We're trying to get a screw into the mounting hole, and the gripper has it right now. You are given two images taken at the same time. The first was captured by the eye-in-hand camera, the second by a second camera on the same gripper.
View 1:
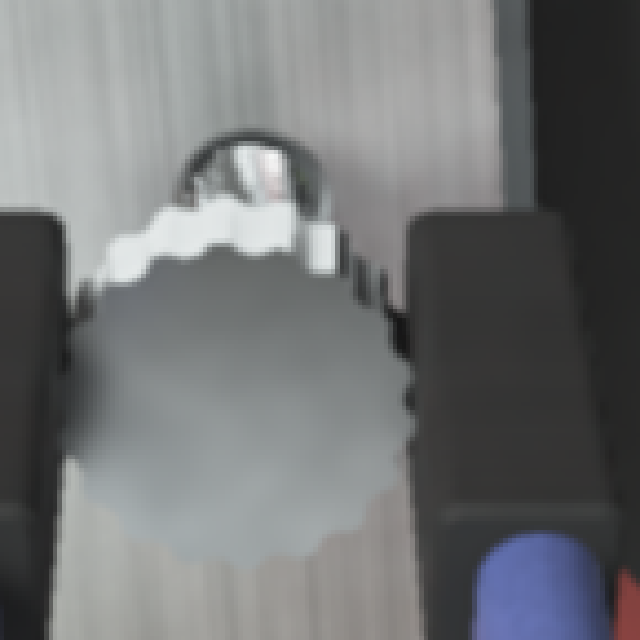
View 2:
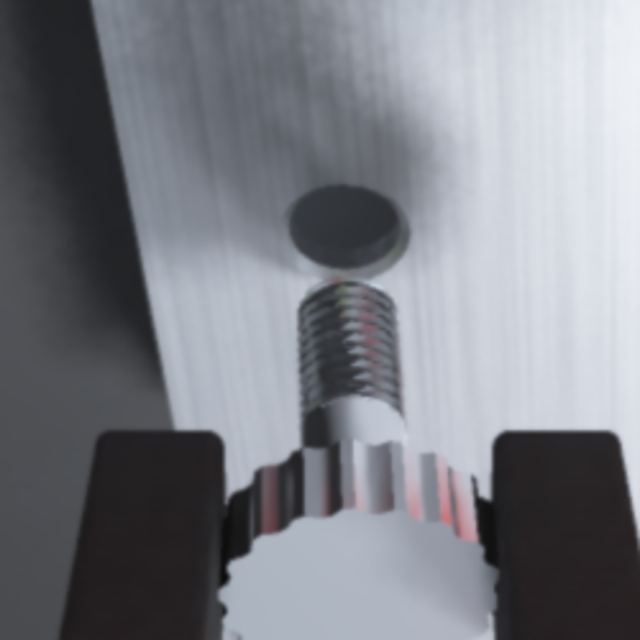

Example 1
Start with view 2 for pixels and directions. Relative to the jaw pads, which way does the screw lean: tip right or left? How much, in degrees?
Left, 2 degrees
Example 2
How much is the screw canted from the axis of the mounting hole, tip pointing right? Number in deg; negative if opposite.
-2
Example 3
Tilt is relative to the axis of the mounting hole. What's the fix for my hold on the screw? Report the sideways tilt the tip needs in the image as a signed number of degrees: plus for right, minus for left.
2°
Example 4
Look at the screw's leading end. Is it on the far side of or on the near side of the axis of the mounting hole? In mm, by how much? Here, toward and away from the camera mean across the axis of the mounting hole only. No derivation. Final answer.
Far side, 2.8 mm
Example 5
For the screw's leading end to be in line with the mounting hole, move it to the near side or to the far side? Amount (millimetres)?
Near side, 2.8 mm
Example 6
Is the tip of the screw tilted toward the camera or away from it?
toward
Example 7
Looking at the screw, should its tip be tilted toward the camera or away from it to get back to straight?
away
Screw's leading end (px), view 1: (250, 200)
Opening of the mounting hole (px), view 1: (253, 201)
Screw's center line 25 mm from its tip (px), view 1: (235, 387)
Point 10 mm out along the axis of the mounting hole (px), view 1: (254, 271)
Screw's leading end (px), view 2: (347, 309)
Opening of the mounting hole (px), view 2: (344, 234)
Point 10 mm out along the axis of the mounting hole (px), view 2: (343, 322)
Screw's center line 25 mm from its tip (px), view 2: (359, 570)
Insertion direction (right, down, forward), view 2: [0.00, -0.64, 0.77]
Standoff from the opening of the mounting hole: 5.7 mm
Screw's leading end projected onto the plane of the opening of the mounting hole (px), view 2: (347, 260)
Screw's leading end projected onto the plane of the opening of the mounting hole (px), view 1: (249, 163)
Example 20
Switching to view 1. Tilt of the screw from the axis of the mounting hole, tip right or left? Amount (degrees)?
Right, 2 degrees
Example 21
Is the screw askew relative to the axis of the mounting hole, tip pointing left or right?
Right
